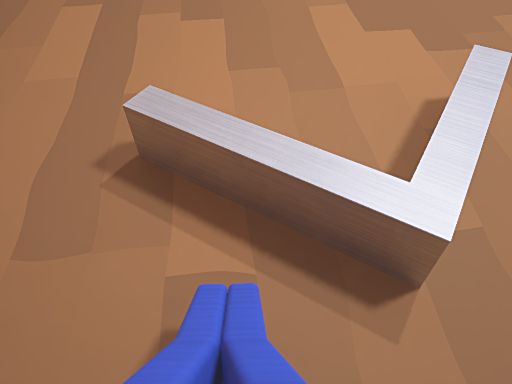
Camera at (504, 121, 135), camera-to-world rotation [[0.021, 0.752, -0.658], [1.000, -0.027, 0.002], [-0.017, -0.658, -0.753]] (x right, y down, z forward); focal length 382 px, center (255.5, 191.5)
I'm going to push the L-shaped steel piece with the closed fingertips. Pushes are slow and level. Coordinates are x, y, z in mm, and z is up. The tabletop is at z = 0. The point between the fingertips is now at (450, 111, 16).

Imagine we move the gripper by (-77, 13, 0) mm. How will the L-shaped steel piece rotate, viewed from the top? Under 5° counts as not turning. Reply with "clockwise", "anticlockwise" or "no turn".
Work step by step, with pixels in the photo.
The push goes from (228, 308) to (260, 148).
In the photo, it goes mostly up.
The center of mass is at (356, 157).
The push's line passes left of the center of mass.
Pushing up, left of the center of mass, turns it clockwise.
Answer: clockwise
